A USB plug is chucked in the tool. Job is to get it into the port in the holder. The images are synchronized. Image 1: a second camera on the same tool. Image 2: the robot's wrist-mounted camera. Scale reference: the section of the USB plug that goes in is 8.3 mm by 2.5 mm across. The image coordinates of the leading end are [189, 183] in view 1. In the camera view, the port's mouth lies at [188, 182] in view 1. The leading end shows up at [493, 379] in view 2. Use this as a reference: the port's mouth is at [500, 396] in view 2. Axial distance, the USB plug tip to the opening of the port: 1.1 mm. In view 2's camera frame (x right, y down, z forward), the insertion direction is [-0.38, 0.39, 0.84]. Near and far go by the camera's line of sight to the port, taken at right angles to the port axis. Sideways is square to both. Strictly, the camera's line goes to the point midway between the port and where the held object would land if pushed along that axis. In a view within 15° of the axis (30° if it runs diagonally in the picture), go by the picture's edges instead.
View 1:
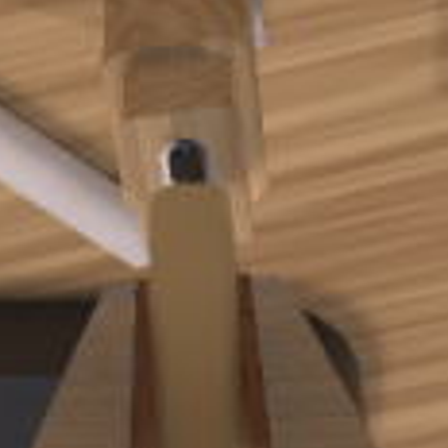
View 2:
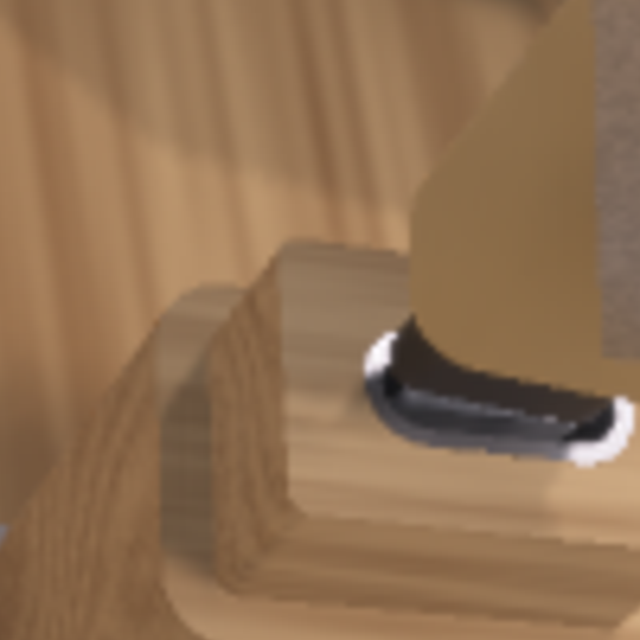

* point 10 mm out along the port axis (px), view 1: [191, 253]
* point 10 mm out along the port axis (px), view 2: [616, 275]
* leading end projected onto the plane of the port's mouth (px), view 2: [482, 391]
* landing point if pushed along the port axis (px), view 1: [188, 175]

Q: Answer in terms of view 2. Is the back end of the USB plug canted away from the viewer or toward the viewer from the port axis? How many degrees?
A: 0°

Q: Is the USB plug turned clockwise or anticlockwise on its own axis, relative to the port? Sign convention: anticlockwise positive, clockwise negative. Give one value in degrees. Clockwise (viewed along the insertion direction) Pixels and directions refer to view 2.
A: -5

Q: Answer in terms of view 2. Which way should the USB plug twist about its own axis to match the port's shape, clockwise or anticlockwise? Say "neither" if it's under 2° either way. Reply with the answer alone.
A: anticlockwise

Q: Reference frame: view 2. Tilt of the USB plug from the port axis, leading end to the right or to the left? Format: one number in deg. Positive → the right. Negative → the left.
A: 0

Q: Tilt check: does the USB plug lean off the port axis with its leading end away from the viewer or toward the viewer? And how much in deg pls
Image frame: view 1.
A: 0°
